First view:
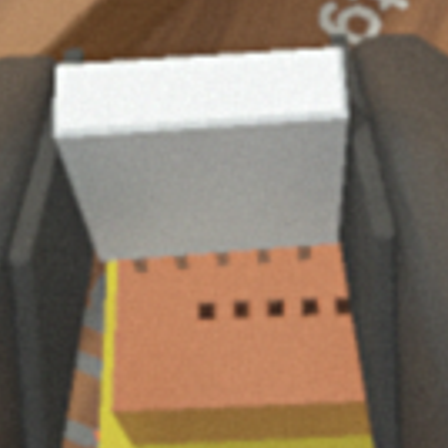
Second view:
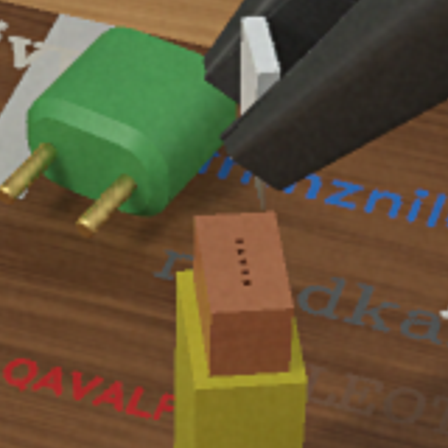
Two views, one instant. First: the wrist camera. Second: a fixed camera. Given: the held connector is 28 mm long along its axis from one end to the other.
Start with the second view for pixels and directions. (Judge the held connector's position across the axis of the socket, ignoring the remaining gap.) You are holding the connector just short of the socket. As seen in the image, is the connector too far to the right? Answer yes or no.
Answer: Yes
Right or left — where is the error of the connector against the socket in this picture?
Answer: Right
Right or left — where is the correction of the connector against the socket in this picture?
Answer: Left
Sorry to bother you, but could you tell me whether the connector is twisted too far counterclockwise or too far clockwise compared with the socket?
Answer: Counterclockwise
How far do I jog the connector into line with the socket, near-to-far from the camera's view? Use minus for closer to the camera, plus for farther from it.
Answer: +2.7 mm
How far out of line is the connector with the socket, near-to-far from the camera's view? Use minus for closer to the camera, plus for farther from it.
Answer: -2.7 mm
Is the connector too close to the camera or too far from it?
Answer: Too close
